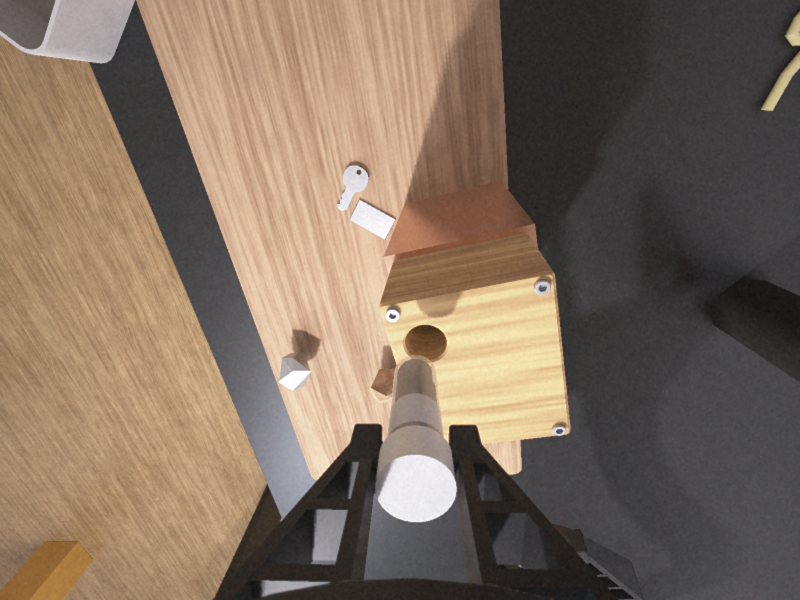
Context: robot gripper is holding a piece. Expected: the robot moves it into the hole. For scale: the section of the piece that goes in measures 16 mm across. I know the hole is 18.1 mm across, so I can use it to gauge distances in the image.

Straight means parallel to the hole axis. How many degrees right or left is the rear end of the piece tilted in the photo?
3° right.
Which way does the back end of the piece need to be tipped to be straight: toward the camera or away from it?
The back end needs to be tipped away from the camera.
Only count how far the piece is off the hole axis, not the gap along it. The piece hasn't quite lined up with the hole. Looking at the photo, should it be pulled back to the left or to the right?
It should be pulled back to the right.
